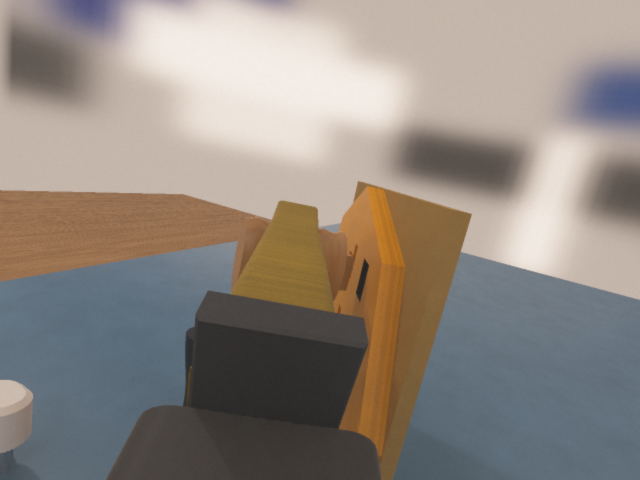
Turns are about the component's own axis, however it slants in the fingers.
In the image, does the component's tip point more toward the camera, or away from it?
away

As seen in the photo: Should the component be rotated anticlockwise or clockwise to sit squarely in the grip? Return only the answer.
clockwise

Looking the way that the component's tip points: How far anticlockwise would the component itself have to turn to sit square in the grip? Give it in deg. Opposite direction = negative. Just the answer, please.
-13

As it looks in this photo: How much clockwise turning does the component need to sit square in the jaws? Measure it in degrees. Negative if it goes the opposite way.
+13

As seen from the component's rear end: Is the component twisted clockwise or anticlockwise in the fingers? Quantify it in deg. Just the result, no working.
13° anticlockwise
